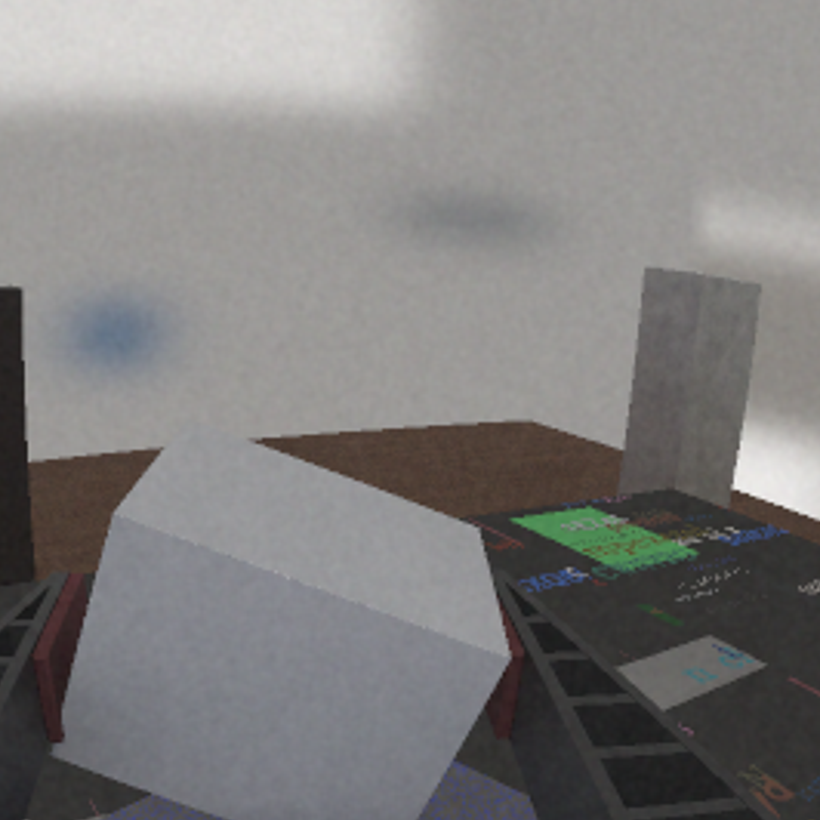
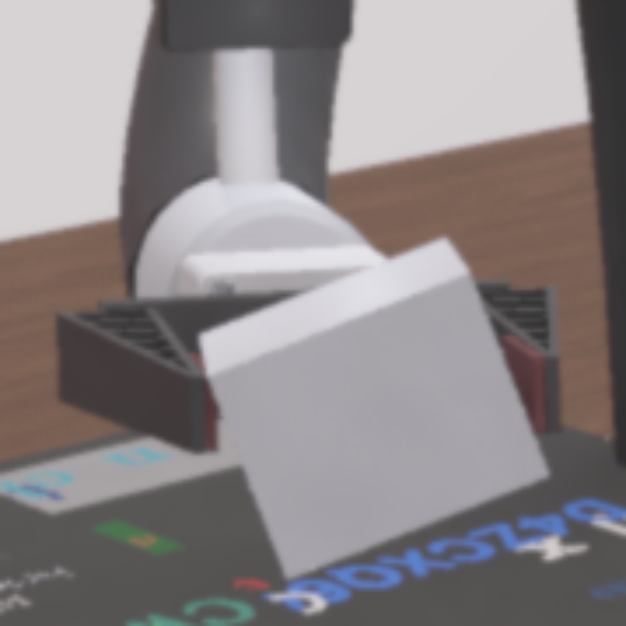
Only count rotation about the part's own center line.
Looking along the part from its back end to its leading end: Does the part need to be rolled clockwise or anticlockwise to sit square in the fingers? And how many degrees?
20 degrees anticlockwise

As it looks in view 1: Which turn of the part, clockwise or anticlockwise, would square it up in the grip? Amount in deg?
20 degrees anticlockwise

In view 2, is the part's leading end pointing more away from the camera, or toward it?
toward

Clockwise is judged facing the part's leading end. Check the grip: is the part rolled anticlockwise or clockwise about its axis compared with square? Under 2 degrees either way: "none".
anticlockwise
